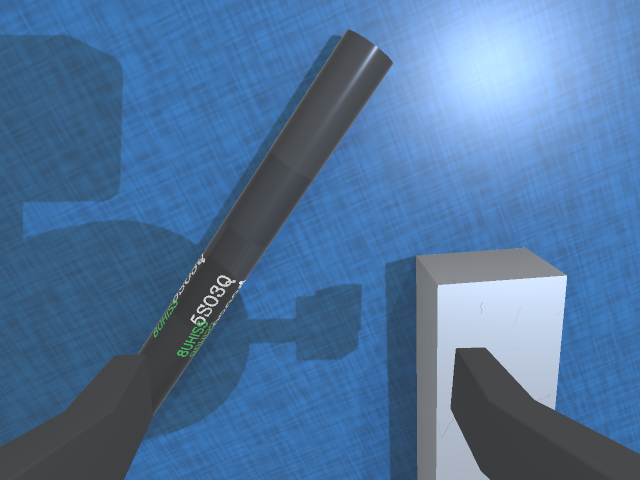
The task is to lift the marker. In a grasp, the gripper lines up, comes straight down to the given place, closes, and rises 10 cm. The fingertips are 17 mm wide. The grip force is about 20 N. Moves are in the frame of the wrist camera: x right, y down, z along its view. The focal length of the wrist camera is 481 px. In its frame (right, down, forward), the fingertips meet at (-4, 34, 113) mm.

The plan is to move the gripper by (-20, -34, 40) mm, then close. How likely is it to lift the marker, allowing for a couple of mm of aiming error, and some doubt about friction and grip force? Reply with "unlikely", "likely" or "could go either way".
likely
